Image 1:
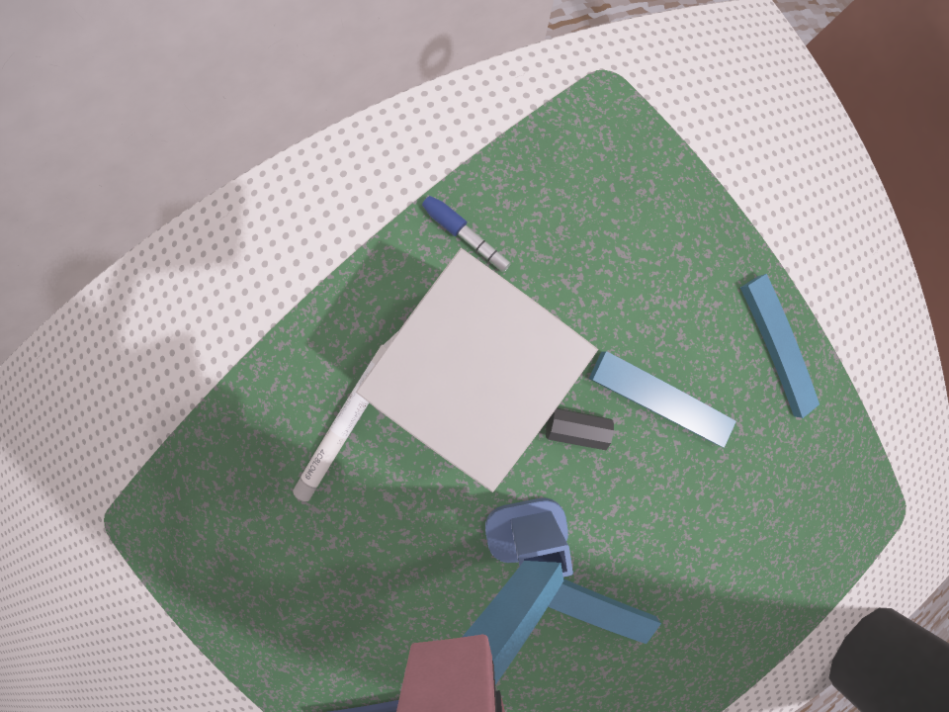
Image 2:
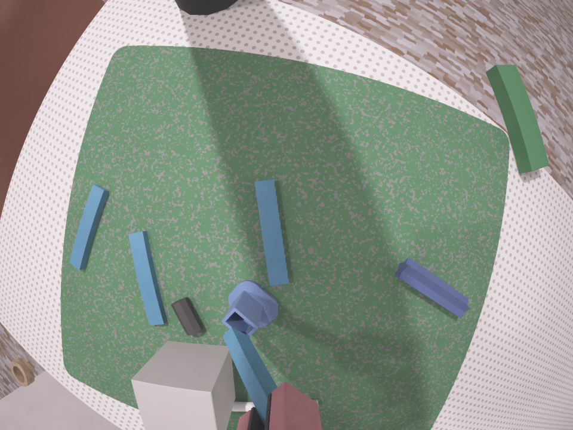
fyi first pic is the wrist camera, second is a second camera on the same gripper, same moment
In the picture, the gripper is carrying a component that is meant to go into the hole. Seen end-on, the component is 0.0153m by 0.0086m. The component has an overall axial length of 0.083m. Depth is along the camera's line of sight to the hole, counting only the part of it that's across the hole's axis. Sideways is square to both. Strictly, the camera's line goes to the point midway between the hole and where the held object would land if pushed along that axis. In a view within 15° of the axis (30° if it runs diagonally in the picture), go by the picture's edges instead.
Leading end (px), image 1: [543, 570]
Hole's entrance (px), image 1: [545, 565]
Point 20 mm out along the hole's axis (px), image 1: [553, 587]
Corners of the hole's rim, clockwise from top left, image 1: [523, 558], [564, 550], [567, 571], [527, 580]
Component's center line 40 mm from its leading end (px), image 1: [497, 634]
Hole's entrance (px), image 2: [239, 324]
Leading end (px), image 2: [235, 336]
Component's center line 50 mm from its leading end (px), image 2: [265, 394]
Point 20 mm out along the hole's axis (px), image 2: [234, 336]
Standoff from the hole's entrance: 10.7 mm
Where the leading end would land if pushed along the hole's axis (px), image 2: [238, 329]
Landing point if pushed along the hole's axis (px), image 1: [540, 559]
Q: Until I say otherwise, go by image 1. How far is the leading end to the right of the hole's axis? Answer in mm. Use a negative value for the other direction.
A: -1.4
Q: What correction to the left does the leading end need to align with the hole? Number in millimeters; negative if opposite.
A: -1.4
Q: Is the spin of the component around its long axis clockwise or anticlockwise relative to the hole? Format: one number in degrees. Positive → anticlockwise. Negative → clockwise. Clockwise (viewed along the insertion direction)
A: 0
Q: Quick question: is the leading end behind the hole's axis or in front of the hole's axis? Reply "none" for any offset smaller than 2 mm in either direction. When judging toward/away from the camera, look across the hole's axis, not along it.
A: In front
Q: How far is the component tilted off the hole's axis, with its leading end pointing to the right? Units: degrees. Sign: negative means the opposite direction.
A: 31
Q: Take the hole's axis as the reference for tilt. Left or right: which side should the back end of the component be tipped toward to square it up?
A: Right
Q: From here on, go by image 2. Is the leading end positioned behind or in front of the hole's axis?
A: Behind
